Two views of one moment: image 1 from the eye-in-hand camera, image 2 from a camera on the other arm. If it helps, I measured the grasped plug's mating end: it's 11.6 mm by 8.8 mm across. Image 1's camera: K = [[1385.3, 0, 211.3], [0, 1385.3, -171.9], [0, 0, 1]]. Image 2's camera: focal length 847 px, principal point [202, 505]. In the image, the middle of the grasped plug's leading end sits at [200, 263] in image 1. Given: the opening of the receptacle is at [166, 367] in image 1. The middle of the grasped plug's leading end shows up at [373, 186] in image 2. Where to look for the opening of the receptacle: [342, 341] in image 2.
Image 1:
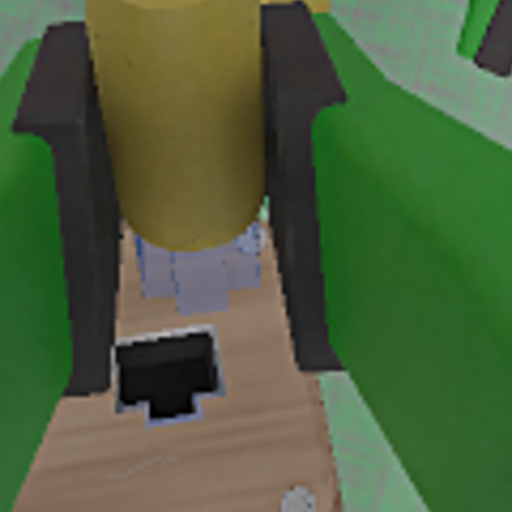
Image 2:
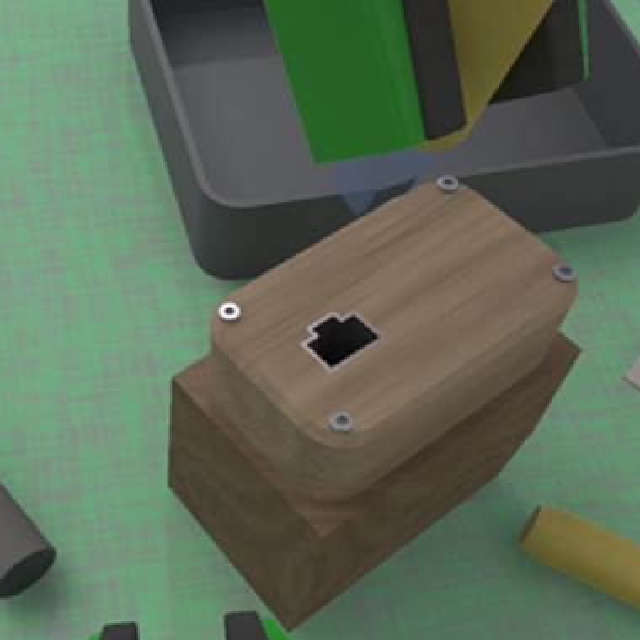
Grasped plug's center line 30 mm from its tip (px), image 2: [472, 6]
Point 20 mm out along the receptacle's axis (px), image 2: [360, 262]
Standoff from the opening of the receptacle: 38.5 mm
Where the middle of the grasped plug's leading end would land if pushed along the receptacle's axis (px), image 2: [336, 354]
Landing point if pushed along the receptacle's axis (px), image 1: [189, 349]
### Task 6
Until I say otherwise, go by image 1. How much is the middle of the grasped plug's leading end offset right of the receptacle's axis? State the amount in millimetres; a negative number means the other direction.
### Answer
2.8
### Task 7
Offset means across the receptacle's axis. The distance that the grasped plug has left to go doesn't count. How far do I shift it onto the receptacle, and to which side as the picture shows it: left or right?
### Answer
2.8 mm to the left
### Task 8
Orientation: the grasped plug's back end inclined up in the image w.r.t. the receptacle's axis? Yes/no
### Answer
Yes
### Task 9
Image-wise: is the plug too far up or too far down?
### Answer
Too far up
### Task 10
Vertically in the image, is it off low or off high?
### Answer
High
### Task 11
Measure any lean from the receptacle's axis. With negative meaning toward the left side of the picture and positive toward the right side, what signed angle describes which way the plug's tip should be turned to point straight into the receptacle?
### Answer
-5.1°
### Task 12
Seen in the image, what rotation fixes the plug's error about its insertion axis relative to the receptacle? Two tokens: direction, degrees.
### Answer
anticlockwise 4.7
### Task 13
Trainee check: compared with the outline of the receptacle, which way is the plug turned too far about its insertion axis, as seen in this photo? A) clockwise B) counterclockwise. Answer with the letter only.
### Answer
A
